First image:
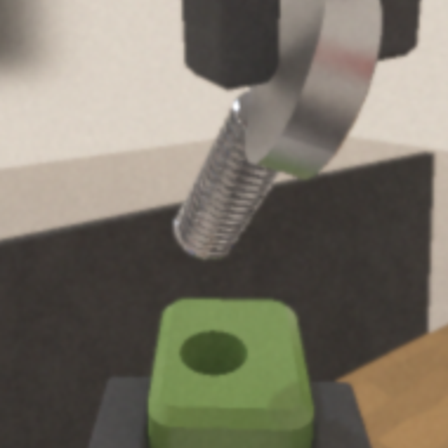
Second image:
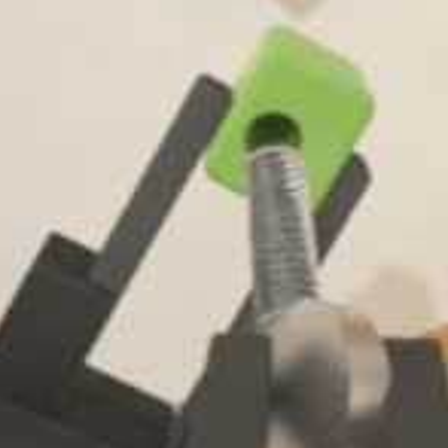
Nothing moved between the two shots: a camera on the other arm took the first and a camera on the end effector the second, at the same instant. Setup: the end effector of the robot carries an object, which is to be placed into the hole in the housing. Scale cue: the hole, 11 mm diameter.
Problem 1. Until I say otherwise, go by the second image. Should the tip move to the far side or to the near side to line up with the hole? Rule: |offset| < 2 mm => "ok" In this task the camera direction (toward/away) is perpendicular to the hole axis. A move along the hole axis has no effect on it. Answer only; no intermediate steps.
Far side
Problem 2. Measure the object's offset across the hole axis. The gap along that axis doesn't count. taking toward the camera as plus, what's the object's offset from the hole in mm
+3.6 mm
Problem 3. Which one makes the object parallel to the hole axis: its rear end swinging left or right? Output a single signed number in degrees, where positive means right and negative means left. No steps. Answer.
-5
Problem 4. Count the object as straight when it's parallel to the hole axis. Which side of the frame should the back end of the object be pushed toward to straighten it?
Left
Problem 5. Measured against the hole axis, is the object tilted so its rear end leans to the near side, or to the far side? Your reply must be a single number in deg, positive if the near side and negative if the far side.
-32
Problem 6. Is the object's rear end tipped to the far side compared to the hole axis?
Yes
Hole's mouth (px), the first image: (213,351)
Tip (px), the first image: (203,233)
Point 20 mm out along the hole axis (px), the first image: (214,239)
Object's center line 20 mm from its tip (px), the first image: (250,149)
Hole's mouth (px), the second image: (273,139)
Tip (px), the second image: (274,163)
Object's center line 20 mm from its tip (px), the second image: (286,281)
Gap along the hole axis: 19.3 mm
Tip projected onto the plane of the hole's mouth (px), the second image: (274,121)
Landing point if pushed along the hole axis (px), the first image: (203,338)
